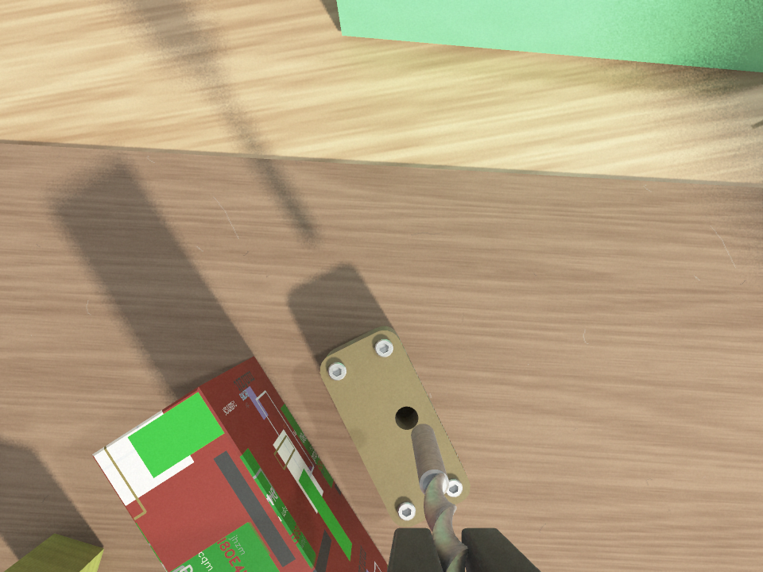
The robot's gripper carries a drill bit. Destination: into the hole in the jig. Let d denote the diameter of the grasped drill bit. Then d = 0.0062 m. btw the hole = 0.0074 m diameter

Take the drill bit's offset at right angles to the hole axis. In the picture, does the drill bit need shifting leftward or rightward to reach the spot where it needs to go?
It needs shifting leftward.
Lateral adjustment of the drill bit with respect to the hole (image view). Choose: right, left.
Left
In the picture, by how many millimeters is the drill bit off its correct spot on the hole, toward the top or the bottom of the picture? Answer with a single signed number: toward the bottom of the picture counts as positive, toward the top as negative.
-3 mm
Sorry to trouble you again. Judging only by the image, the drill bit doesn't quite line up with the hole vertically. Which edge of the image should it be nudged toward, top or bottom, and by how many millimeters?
Bottom, 3 mm
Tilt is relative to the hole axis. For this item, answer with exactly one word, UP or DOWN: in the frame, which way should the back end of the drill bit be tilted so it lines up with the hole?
UP
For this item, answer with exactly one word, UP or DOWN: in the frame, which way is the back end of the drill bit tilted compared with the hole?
DOWN
